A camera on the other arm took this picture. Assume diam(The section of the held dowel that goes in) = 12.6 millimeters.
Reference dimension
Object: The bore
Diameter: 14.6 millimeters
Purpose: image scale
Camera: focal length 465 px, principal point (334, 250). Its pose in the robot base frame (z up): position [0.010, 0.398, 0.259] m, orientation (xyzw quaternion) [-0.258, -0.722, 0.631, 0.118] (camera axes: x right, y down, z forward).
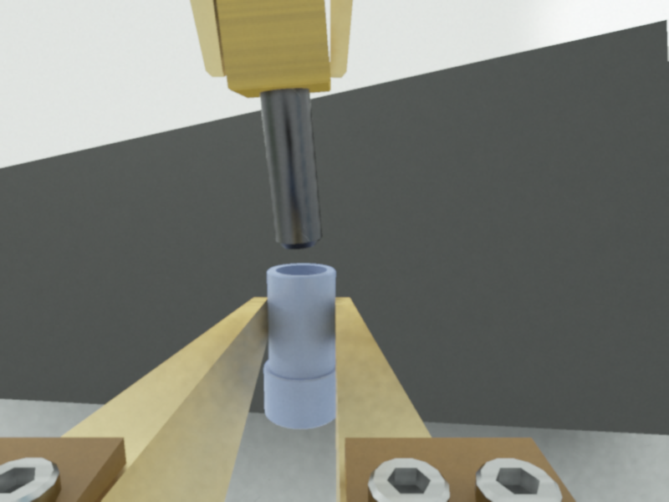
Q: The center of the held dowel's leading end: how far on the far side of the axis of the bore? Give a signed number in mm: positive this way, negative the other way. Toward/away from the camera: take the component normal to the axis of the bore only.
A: -3.2
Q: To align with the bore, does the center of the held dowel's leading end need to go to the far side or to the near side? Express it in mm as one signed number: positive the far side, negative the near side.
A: 3.2
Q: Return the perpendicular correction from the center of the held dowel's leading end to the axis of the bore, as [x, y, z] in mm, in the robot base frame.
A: [-1.8, -2.6, -0.1]
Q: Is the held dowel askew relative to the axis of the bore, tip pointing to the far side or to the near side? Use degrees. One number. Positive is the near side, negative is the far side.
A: -4
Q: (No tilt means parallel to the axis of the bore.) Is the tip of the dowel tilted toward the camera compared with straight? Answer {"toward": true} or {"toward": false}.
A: {"toward": false}
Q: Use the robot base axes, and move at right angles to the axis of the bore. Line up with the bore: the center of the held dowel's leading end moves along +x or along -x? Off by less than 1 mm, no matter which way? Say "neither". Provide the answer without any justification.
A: -x
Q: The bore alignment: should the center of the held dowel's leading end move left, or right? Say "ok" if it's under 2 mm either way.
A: ok
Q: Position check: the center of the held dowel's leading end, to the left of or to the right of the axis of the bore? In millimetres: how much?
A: 0.4 mm left
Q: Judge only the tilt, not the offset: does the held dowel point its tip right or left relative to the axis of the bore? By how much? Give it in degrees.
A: 5° right
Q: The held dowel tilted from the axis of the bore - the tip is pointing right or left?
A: right
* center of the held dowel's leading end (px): (299, 245)
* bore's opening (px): (301, 269)
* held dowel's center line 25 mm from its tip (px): (290, 151)
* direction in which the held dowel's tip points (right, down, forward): [0.08, 0.97, 0.24]
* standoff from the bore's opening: 7.4 mm
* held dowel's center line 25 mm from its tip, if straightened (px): (298, 151)
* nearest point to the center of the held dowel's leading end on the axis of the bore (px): (301, 243)
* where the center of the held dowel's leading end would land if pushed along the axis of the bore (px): (300, 272)
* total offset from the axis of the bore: 3.2 mm
